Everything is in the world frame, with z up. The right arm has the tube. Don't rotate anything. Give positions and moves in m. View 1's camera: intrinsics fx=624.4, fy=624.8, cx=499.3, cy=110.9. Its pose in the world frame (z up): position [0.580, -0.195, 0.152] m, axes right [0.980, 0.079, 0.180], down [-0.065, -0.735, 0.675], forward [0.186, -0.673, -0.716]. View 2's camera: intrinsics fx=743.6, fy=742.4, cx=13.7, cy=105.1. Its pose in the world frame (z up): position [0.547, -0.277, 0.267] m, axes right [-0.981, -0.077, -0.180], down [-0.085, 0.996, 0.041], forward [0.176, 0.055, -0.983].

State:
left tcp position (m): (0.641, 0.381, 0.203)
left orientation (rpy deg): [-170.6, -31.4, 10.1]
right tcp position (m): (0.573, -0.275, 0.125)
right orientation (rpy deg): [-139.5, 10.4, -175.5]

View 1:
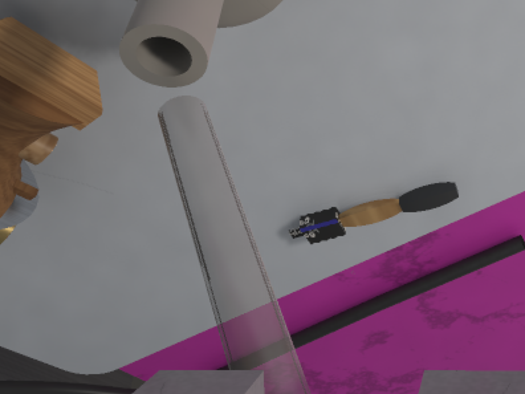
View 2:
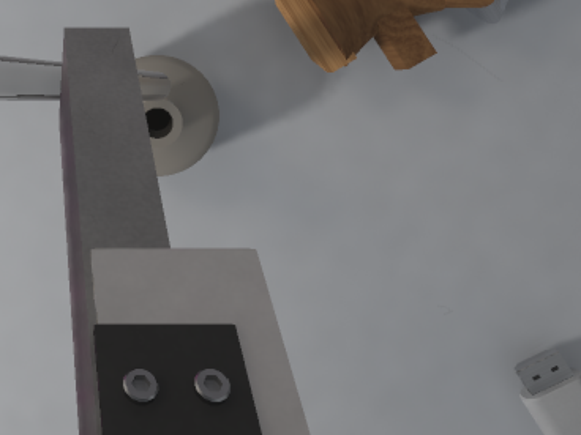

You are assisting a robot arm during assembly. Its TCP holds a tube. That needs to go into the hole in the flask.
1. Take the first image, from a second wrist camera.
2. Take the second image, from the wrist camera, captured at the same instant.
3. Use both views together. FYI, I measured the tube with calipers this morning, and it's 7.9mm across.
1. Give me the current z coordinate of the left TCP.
0.203 m
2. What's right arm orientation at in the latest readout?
[-139.5, 10.4, -175.5]
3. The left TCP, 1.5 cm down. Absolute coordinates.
(0.641, 0.381, 0.188)
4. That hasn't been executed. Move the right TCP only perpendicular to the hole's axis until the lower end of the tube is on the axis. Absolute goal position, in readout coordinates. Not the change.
(0.572, -0.265, 0.125)
